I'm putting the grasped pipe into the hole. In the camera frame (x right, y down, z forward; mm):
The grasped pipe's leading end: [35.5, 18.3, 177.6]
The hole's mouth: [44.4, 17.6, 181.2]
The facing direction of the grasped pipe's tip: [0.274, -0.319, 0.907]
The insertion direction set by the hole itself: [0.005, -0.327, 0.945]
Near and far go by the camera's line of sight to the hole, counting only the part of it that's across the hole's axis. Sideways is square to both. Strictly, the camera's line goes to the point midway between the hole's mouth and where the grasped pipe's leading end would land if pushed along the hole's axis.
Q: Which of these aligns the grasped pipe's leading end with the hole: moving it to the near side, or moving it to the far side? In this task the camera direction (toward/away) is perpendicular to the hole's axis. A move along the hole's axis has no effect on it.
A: far side

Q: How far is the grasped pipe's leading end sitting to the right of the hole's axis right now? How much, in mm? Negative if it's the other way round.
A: -8

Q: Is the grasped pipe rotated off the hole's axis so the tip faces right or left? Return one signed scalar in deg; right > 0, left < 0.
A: 14
